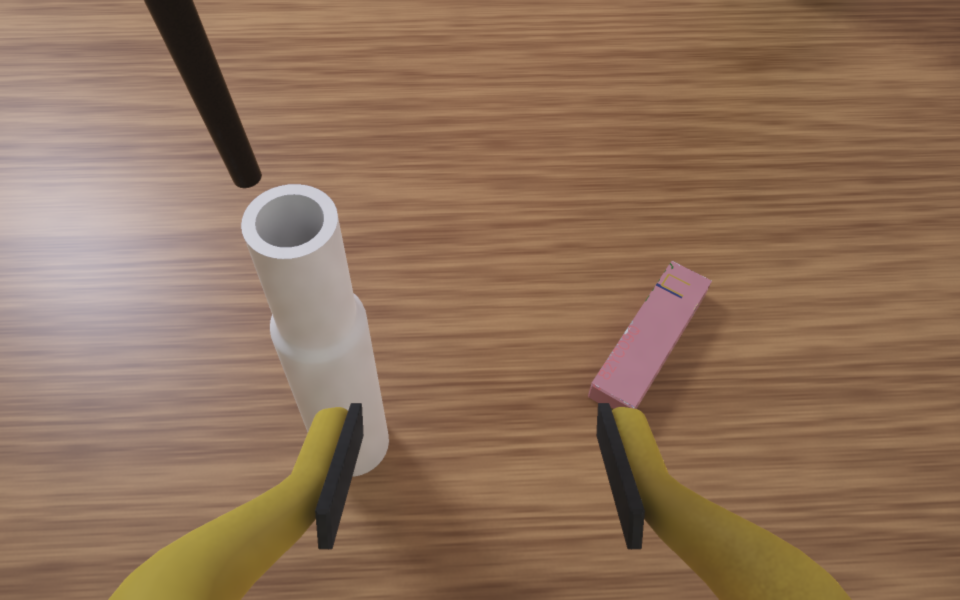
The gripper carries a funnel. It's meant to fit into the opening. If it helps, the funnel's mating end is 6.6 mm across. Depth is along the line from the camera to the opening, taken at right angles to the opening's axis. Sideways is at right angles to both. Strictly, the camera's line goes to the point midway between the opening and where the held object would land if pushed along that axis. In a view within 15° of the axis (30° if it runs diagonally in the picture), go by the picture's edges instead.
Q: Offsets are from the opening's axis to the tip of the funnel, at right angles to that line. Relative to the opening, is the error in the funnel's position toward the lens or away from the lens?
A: Toward the lens
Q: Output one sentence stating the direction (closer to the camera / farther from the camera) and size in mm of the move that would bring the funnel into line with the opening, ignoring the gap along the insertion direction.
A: Move it 3.6 mm farther from the camera.
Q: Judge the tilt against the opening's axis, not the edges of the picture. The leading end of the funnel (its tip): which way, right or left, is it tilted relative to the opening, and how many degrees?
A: Right, 4°
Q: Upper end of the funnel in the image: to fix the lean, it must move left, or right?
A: right
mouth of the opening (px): (289, 220)
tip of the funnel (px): (247, 177)
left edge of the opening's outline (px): (255, 229)
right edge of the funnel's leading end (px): (261, 172)
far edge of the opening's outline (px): (282, 195)
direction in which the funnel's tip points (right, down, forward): [0.05, 0.53, 0.85]
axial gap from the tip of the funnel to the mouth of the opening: 18.8 mm
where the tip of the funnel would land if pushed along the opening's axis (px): (268, 240)
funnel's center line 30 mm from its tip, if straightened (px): (203, 42)
